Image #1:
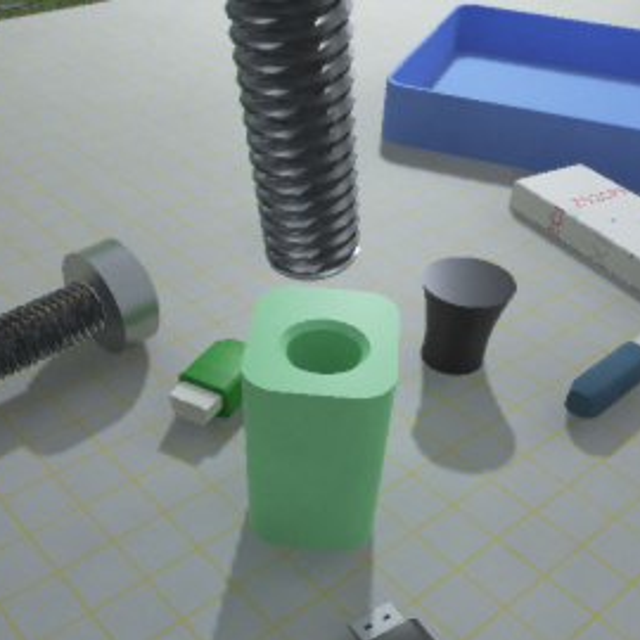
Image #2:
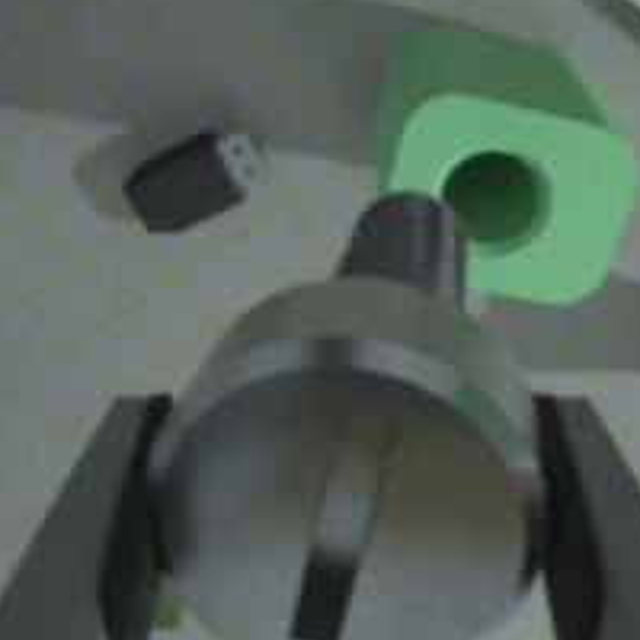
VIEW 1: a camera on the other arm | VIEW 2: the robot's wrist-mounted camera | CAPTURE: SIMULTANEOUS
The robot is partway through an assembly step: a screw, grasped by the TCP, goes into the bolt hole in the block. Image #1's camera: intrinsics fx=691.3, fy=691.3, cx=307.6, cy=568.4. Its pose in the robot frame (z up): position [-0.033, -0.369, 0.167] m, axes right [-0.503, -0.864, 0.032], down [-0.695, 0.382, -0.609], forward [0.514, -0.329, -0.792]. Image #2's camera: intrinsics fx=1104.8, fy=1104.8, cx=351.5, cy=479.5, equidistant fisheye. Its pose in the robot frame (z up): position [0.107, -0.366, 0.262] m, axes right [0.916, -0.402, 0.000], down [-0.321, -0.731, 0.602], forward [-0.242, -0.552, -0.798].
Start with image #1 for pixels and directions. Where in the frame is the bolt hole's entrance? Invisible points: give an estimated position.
[324, 345]
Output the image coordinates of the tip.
[313, 252]
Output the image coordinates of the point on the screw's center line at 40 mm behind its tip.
[290, 24]
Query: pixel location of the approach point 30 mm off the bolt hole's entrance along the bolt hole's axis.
[331, 232]
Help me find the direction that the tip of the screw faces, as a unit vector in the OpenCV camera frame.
[0.09, 0.50, 0.86]
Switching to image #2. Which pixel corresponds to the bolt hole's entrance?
[491, 202]
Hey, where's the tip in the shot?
[409, 245]
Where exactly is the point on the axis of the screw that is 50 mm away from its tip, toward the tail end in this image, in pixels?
[382, 359]
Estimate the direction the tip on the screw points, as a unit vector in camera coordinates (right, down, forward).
[0.12, -0.48, 0.87]
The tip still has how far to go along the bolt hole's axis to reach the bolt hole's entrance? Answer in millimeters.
35.0 mm
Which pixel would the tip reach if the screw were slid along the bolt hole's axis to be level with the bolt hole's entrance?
[401, 170]
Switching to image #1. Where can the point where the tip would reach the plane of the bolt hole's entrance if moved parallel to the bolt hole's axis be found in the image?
[307, 390]
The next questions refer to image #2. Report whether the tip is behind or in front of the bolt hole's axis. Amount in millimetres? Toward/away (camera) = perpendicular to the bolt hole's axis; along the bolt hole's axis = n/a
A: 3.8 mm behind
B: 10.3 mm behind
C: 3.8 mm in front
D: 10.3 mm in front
D
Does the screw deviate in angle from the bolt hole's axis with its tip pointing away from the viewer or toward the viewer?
Away
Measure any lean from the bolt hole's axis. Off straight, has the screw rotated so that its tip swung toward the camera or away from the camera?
Away from the camera
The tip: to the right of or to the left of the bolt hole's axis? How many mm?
Left, 16.2 mm
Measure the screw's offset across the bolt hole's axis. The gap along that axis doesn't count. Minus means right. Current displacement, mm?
16.2 mm
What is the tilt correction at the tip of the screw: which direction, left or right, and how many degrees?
Left, 5°
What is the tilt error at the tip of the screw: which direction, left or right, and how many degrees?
Right, 5°
